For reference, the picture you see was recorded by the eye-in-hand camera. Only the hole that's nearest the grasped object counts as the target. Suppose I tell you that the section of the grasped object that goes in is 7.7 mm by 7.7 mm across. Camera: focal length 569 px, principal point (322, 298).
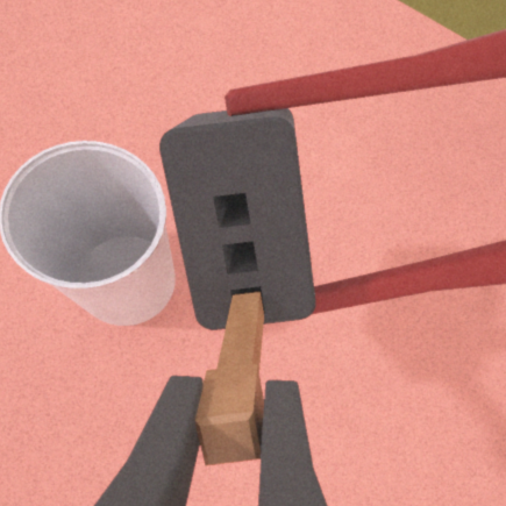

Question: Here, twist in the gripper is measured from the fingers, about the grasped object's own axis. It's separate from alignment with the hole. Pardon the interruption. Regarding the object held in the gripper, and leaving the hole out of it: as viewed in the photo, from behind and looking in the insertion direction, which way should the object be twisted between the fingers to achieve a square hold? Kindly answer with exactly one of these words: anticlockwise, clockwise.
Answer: clockwise
